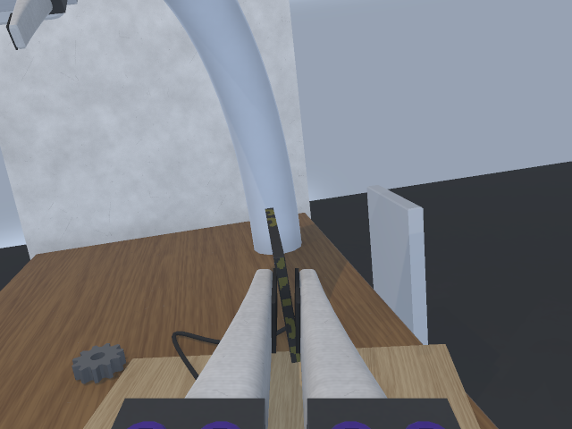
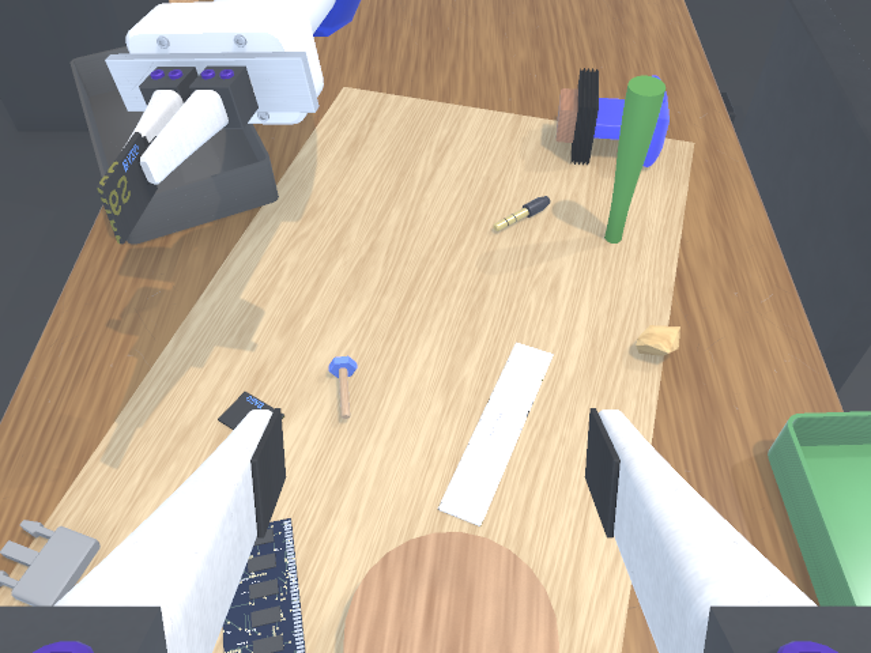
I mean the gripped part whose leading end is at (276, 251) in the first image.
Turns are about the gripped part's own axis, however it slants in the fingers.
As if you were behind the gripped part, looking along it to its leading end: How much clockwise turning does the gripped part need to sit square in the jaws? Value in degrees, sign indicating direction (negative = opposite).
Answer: 8

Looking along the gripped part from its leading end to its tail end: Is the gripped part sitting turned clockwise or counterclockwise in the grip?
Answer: clockwise
